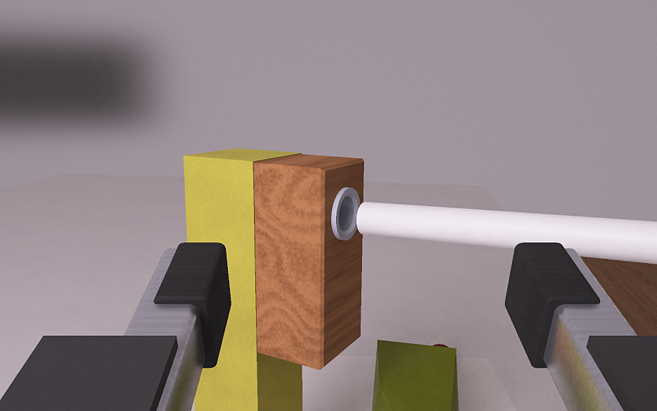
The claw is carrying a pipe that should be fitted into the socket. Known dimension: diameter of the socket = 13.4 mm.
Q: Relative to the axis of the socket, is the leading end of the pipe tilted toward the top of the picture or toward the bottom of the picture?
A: Down

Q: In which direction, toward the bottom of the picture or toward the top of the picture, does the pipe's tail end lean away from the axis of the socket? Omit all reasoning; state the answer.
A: Up

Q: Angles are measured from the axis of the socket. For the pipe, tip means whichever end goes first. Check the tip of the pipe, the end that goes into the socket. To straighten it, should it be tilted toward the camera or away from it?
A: Toward the camera

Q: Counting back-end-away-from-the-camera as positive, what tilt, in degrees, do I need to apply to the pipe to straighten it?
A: 2 degrees

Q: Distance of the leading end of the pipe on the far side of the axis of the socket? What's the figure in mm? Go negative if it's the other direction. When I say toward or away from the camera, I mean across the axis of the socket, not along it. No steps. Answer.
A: -3.4

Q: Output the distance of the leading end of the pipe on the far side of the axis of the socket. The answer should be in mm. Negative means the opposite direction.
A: -3.4

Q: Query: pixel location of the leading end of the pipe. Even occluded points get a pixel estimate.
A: [364, 218]

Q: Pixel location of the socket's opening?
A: [348, 214]

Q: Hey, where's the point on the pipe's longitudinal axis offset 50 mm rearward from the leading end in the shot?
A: [503, 229]

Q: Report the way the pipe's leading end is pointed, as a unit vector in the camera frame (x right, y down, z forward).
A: [-0.86, -0.06, 0.51]

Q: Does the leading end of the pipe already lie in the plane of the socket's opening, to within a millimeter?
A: No

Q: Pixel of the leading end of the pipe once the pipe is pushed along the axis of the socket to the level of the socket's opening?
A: [344, 215]
